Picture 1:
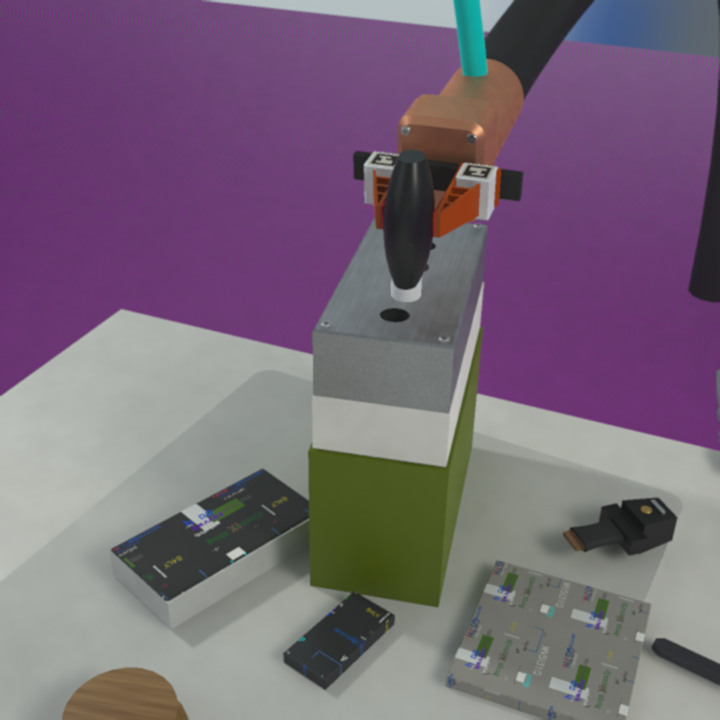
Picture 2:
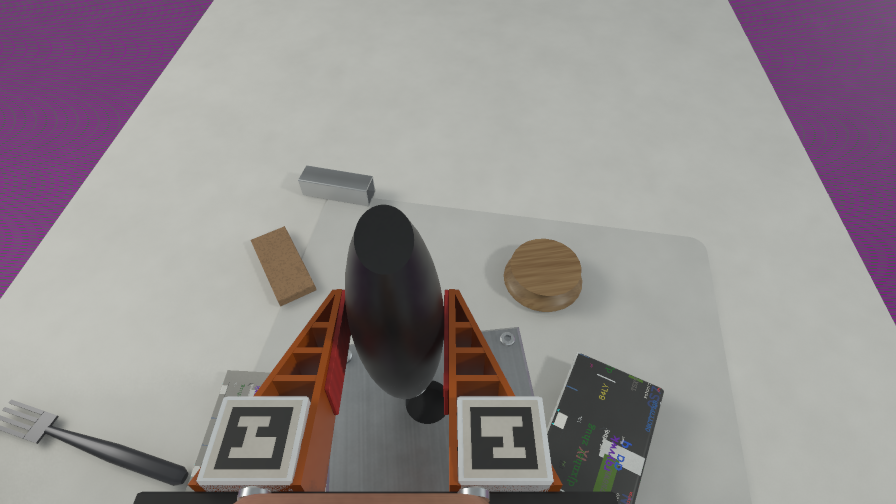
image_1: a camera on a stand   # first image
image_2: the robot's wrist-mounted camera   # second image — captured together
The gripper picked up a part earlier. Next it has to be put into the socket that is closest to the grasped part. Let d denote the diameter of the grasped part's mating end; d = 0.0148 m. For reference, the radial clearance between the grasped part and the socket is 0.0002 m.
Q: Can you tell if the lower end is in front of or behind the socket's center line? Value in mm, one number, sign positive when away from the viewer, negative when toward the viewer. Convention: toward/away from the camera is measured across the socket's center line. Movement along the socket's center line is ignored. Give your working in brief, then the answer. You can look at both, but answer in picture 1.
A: Picture 1: lower end at (405, 295), socket at (394, 315)
Picture 2: lower end at (407, 376), socket at (427, 401)
Let g be the gap along the axis, d the offset away from picture 1's camera, and s the offset to the right in picture 1
s ≈ 5.1 mm
In picture 1 it looks 9.9 mm out along the axis: 0.88 g + 0.47 d = 9.9
In picture 2 it looks 8.2 mm out along the axis: 0.35 g - 0.92 d - 0.15 s = 8.2
Solving: g = 13.7 mm, d = -4.5 mm
Answer: -4.5
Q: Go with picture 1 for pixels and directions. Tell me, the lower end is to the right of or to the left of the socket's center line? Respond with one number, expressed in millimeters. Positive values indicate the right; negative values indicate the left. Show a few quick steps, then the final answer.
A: Lower end at (405, 295), socket at (394, 315)
Gap along the axis ≈ 13.6 mm
Pushed straight in, it lands at (404, 319)
Its miss has a component of 10.1 px to the right
Scale that way ≈ 2.0 px/mm
Offset = 10.1 / 2.0 = 5.0 mm
Answer: +5.0
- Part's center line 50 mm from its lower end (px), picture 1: (410, 199)
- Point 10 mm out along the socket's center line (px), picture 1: (395, 297)
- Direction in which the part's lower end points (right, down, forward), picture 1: [-0.02, 0.86, 0.51]
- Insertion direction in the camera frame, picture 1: [-0.02, 0.86, 0.51]
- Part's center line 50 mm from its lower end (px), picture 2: (393, 292)
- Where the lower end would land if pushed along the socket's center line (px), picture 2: (410, 393)
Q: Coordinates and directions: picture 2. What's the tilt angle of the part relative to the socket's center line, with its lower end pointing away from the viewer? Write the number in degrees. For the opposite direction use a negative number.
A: 0
